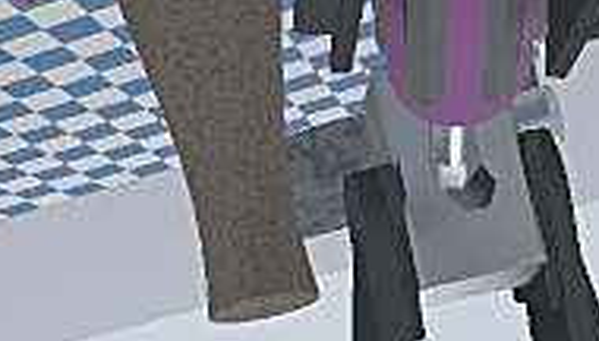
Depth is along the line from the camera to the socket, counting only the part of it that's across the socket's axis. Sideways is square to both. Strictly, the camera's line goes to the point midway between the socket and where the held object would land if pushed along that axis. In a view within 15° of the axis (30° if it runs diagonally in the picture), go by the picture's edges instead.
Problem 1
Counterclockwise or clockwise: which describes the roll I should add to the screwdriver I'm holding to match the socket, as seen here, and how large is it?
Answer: Counterclockwise, 18°.
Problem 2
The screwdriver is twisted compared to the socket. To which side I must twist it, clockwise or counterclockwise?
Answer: Counterclockwise
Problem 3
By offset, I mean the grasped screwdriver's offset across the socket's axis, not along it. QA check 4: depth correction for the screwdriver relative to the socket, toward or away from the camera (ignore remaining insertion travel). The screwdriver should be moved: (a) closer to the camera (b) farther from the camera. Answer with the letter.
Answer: b
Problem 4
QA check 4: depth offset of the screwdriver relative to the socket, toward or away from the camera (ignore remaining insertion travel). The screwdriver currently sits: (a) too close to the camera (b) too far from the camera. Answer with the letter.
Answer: a
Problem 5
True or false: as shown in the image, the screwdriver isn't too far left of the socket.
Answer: False
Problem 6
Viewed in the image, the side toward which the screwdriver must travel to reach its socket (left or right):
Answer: Right
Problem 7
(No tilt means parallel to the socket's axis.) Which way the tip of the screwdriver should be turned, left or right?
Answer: It should be turned to the left.
